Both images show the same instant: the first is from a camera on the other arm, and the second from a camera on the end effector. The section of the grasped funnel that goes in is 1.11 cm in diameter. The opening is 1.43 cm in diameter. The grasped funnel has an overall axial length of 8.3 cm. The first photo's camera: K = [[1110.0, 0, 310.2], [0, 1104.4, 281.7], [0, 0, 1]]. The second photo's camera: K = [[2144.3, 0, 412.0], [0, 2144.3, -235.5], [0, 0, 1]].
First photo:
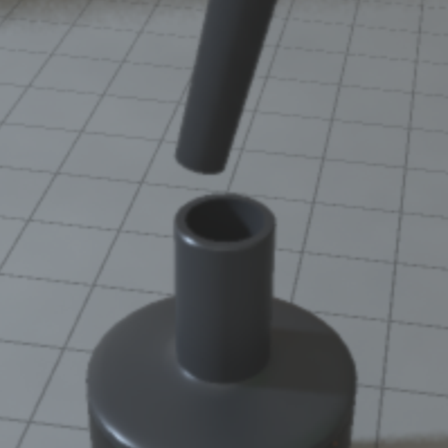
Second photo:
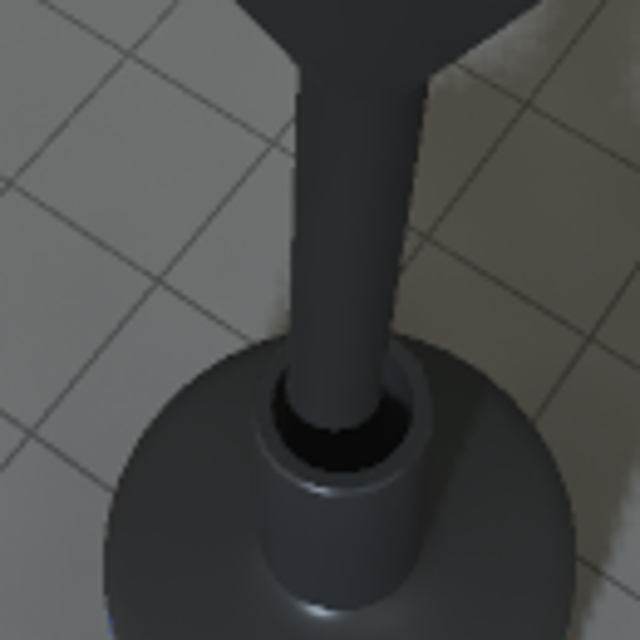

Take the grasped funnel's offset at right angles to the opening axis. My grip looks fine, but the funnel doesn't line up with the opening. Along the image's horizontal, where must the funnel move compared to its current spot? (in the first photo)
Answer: To the right of it.
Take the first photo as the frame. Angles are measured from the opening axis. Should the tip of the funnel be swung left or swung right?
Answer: It should be swung right.
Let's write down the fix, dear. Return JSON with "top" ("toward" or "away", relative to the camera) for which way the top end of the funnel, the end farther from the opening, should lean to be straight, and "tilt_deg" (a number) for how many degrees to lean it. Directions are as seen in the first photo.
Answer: {"top": "toward", "tilt_deg": 2}
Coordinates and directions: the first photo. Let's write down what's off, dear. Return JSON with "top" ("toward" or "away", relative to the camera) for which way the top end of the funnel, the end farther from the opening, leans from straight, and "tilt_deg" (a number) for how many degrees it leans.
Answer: {"top": "away", "tilt_deg": 2}
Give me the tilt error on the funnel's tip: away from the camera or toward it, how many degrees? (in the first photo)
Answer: Toward the camera, 2°
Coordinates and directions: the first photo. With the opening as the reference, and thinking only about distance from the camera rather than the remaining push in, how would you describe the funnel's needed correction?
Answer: Further from the camera
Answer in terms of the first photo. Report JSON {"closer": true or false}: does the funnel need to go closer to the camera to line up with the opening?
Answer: {"closer": false}
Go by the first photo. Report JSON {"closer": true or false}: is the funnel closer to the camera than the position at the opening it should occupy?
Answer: {"closer": true}
